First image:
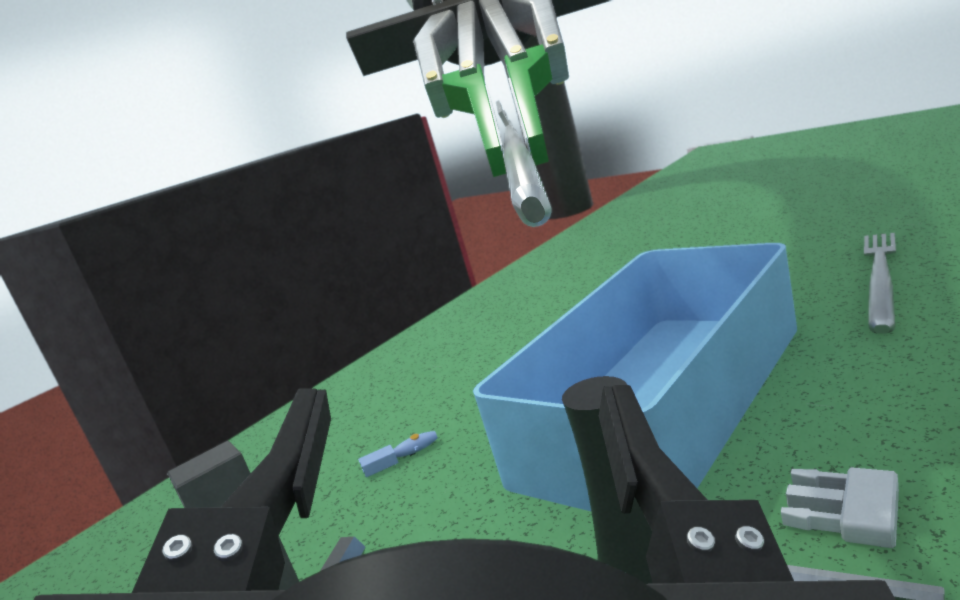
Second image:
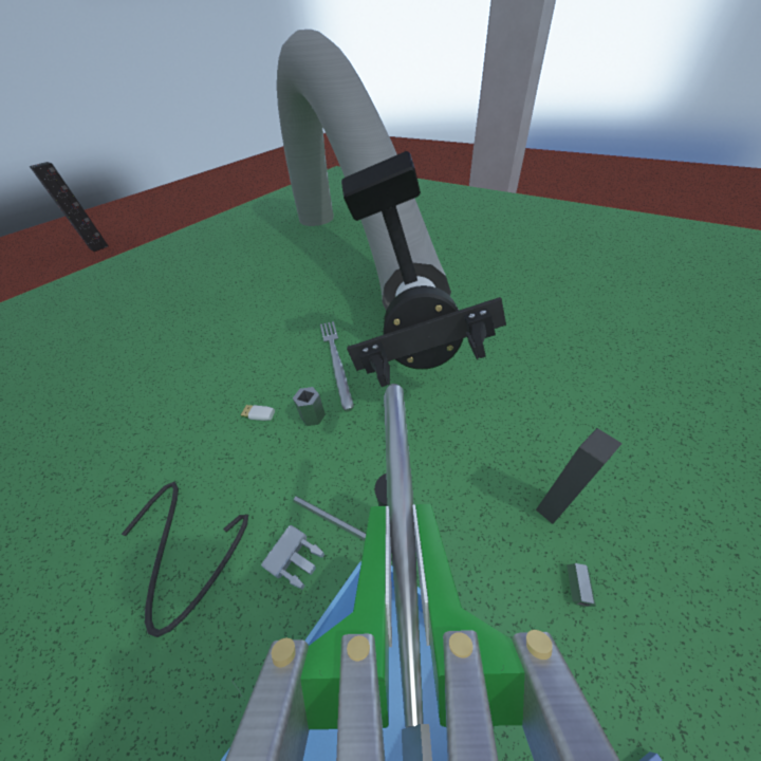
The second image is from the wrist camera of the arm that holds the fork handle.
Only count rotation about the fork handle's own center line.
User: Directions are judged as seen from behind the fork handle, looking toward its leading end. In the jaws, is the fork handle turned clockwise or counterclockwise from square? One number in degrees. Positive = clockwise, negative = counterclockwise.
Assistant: 15
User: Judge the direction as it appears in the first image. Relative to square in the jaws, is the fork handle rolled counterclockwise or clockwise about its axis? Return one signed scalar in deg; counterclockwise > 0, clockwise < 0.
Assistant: 15
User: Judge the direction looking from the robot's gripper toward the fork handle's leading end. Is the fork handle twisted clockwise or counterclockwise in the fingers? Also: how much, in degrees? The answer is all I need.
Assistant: clockwise, 15°
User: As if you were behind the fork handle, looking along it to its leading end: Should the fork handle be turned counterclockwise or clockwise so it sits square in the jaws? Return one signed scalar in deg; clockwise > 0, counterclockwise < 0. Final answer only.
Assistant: -15
